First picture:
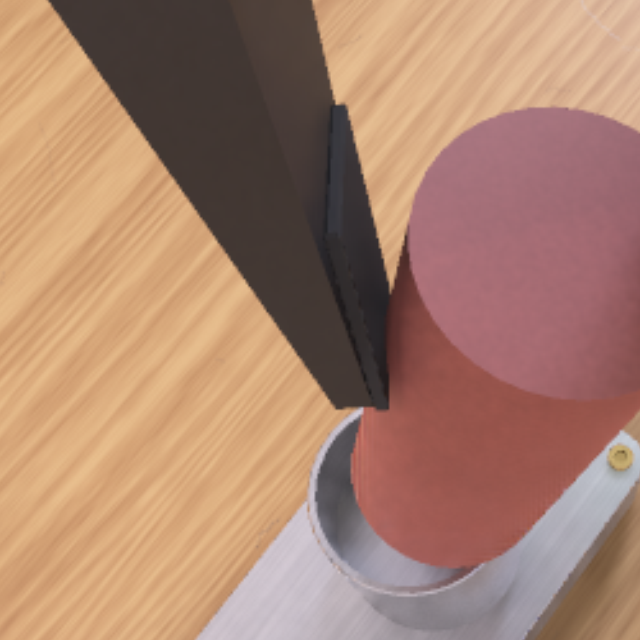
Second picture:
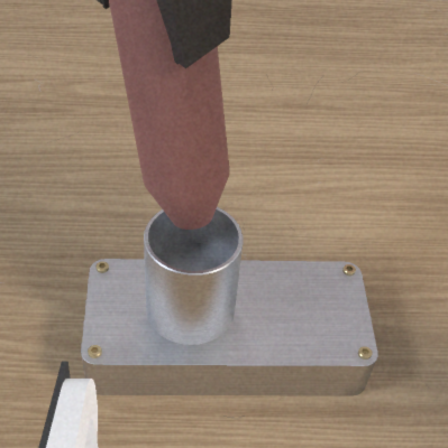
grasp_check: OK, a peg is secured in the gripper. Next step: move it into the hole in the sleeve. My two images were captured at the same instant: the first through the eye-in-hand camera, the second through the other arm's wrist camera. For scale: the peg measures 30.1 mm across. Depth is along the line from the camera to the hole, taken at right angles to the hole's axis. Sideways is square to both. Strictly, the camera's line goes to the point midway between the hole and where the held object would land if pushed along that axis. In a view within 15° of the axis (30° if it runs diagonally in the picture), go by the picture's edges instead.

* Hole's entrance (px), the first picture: (410, 490)
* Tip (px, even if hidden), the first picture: (434, 499)
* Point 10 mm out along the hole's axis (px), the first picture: (403, 475)
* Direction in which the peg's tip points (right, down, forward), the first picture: [-0.17, 0.32, 0.93]
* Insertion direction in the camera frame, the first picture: [0.05, 0.31, 0.95]
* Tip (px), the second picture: (192, 217)
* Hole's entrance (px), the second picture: (193, 236)
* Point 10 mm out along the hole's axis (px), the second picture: (194, 216)
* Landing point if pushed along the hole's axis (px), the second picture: (192, 225)
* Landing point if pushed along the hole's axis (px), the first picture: (437, 506)

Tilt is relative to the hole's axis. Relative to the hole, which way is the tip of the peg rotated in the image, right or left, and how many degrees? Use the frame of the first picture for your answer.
Left, 12 degrees

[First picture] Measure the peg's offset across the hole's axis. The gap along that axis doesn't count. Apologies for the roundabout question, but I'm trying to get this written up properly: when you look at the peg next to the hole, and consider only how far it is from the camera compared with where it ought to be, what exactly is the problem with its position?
It's too close to the camera

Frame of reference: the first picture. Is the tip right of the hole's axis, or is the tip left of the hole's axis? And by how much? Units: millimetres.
3 mm right

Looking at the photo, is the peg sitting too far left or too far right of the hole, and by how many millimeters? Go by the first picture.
Too far right, 3 mm

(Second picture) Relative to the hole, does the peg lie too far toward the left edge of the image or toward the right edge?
It lies too far toward the left edge.

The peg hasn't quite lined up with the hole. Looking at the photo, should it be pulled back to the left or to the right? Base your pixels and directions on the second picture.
It should be pulled back to the right.

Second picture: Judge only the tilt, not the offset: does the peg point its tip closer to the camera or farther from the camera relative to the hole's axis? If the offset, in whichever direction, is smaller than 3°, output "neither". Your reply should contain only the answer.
Closer

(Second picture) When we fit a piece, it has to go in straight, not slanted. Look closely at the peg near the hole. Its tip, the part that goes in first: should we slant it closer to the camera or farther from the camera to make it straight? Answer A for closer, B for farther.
B
